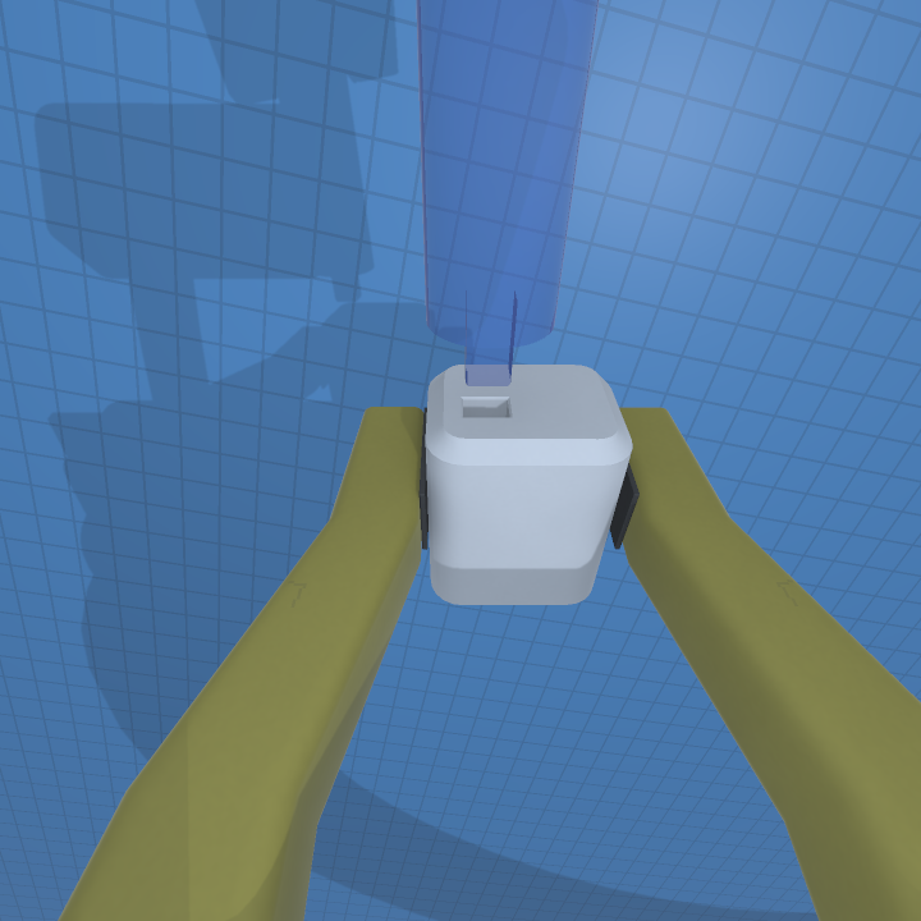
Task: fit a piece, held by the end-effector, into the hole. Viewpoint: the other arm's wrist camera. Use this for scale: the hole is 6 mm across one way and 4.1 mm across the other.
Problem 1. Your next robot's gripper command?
It's lined up and straight, so push it straight in.
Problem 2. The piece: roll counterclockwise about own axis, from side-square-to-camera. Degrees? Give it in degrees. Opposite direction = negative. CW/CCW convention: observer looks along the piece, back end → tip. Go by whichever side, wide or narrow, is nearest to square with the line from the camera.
4
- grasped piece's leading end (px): (487, 378)
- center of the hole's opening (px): (486, 406)
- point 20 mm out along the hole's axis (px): (494, 252)
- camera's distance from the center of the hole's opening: 7.1 cm
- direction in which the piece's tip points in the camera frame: [-0.01, 0.75, 0.66]
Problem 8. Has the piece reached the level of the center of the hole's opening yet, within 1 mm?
no
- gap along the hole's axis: 4 mm
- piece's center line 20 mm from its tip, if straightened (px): (496, 209)
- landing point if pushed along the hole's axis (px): (485, 406)
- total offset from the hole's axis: 0 mm
